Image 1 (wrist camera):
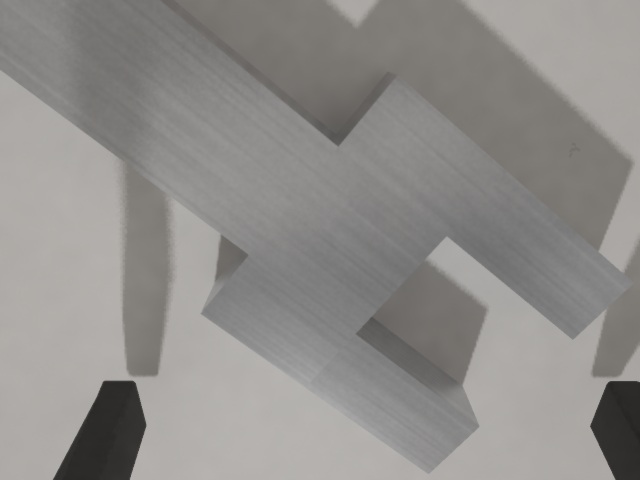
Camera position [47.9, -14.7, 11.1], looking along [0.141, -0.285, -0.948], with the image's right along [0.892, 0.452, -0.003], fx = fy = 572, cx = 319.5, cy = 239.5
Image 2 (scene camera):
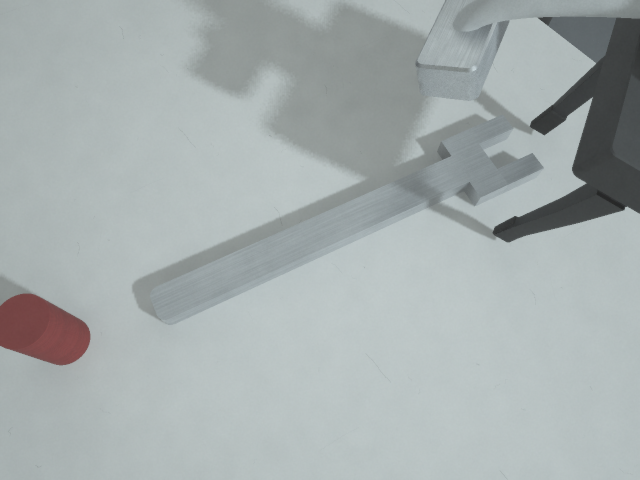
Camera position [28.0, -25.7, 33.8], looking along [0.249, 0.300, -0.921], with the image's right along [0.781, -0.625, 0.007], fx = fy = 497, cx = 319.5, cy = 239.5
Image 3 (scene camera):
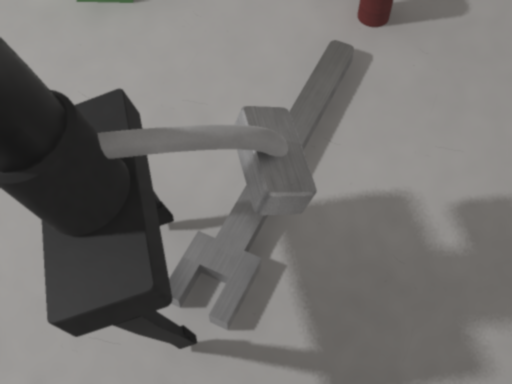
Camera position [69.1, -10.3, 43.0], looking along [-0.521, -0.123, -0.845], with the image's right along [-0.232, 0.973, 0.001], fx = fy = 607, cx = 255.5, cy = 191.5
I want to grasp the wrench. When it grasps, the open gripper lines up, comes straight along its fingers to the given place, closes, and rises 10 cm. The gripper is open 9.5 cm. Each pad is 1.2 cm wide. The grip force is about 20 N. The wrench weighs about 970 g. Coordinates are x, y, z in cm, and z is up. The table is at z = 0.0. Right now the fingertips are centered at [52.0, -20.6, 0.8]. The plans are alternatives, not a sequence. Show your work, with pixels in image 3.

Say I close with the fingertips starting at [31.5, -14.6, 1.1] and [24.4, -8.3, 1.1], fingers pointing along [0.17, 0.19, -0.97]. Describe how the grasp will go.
Open fingertips: [305, 90] and [383, 47]
Their height above the table: 1.1 cm
Way in: a finger hits the wrench at [303, 87].
Answer: A finger hits the wrench on the way in.

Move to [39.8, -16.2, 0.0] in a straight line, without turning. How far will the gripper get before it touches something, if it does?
Path of the gripper's tip: [175, 277] to [267, 166]
Height above the table: 0.8 cm to 0.0 cm
After 1.6 cm, a finger hits the wrench at [209, 317].
Answer: About 1.6 cm

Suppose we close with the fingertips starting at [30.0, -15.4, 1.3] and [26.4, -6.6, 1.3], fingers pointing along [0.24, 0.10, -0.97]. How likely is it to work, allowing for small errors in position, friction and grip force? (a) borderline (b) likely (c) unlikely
Open fingertips: [299, 75] and [399, 63]
Their height above the table: 1.3 cm
Way in: clear.
The fingers overlap it by 0.3 cm from their tips.
They meet a corner or a slope.
That's too steep for friction to hold.
Answer: c

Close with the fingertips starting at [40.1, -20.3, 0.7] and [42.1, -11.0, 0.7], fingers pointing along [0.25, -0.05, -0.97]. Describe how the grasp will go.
Open fingertips: [220, 155] and [323, 195]
Their height above the table: 0.7 cm
Way in: clear.
The fingers overlap it by 1.0 cm from their tips.
Width at the pads: 2.4 cm
Once gripped, the pads press on it head-on.
Weight: about 970 g
Center of mass: [272, 173]
The pads can hold that.
Answer: It's held firmly, and lifts cleanly.
